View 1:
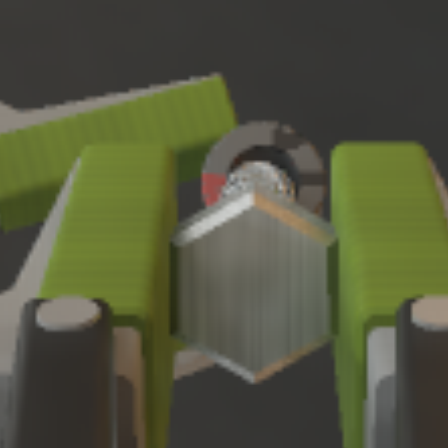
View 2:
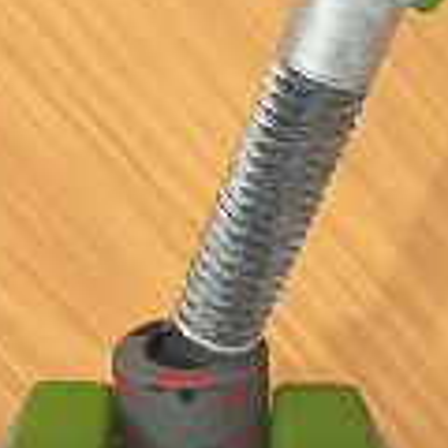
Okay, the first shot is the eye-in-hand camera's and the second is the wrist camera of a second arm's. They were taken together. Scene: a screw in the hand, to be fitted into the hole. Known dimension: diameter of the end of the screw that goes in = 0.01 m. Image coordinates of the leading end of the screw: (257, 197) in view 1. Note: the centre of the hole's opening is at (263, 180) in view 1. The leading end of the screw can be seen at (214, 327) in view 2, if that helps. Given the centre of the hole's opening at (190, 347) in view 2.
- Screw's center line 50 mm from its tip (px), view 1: (254, 268)
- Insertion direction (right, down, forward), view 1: [0.02, 0.33, 0.94]
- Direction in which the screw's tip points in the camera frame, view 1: [0.03, -0.04, 1.00]
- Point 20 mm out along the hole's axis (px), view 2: (184, 169)
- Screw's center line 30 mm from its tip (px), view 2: (321, 71)
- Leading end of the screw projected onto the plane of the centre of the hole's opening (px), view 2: (215, 353)
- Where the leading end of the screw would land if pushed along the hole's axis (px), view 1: (257, 202)
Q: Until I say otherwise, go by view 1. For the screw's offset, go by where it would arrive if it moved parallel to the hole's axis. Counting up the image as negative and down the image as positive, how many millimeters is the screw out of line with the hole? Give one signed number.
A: +3.1 mm
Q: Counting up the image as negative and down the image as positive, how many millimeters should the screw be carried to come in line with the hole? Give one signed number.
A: -3.1 mm
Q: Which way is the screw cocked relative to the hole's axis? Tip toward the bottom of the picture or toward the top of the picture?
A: Up
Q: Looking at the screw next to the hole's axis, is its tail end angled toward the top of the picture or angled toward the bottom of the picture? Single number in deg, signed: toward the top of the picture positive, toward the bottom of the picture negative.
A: -21.8
